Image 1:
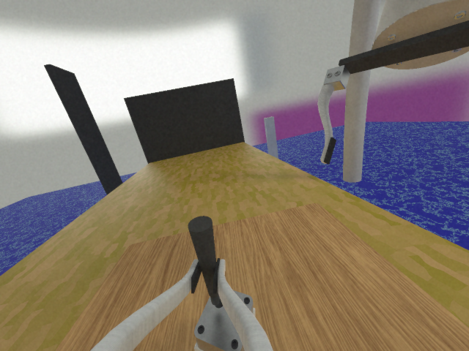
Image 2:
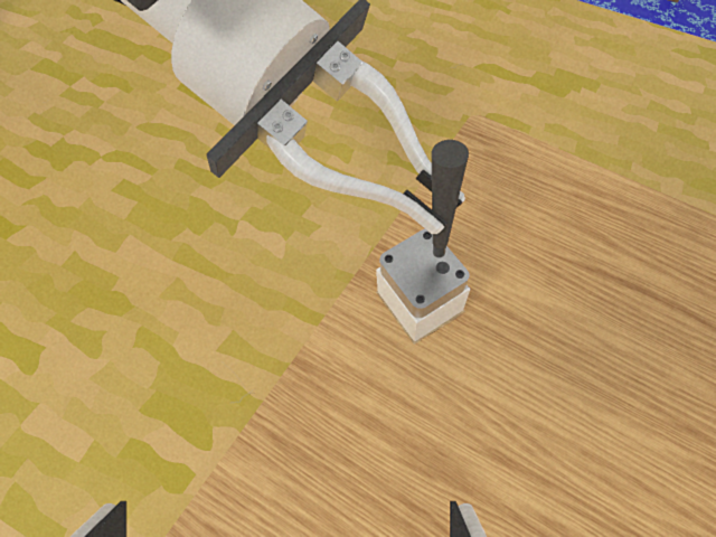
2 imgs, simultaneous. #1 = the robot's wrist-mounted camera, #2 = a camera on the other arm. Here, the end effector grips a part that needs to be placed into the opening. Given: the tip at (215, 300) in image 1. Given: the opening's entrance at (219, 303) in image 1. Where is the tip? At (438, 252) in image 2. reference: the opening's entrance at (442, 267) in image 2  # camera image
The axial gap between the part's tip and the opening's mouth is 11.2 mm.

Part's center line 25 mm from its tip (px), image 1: (211, 281)
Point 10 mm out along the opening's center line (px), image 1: (218, 295)
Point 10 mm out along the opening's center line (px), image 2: (444, 259)
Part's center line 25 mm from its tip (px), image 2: (441, 228)
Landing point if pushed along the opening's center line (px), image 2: (437, 261)
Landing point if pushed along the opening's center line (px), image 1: (217, 309)

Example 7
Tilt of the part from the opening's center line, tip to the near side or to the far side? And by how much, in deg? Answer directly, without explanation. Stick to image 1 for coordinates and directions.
1.9° to the far side

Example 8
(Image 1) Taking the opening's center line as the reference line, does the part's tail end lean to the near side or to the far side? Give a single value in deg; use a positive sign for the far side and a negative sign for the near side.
-1.9

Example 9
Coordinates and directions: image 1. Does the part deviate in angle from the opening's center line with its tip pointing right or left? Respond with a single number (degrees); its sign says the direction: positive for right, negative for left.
1.3

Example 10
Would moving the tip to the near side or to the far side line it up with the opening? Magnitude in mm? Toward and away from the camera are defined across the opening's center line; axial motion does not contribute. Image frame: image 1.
4.3 mm to the far side

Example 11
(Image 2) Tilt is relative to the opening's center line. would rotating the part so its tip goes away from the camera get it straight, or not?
yes
